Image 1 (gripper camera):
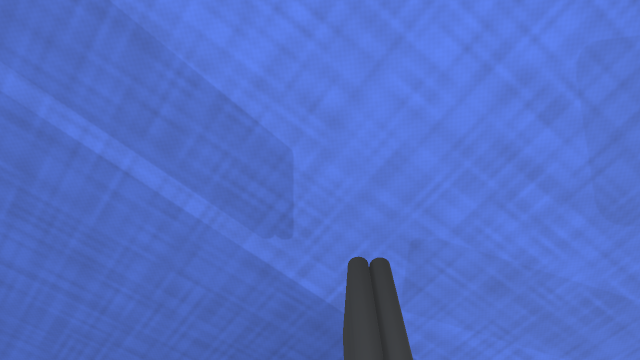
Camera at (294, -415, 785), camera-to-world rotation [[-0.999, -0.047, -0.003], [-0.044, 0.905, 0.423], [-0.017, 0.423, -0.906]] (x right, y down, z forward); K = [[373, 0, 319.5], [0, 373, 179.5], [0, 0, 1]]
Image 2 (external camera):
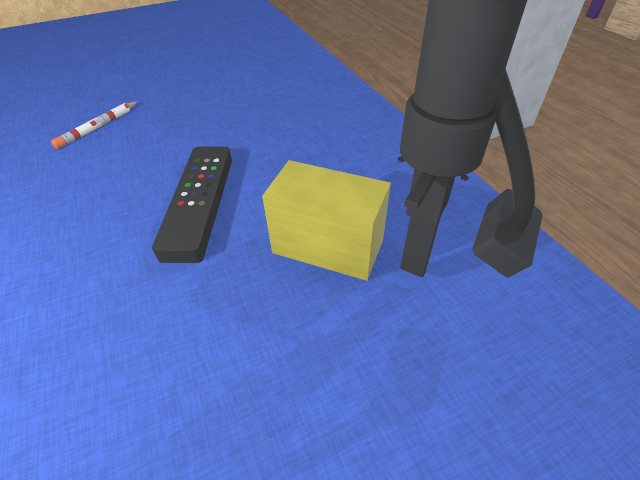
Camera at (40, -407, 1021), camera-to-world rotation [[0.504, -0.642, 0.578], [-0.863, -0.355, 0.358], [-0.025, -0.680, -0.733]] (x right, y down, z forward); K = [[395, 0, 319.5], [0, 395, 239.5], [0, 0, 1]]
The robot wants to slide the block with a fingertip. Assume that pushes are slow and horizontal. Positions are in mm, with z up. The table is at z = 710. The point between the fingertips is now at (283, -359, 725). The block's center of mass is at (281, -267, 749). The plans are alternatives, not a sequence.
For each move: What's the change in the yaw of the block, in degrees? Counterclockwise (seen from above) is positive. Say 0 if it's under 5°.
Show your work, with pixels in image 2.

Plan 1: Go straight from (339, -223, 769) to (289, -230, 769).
Center of mass: (327, 220)
Path: (317, 160) to (299, 188)
Looking along the push, its line passes 35 mm right of the center of mass.
Pushing on the right turns it counterclockwise.
Answer: 16

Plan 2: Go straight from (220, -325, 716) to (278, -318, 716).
Center of mass: (327, 220)
Path: (350, 309) to (371, 263)
Looking along the push, its line passes 50 mm right of the center of mass.
Pushing on the right turns it counterclockwise.
Answer: 24
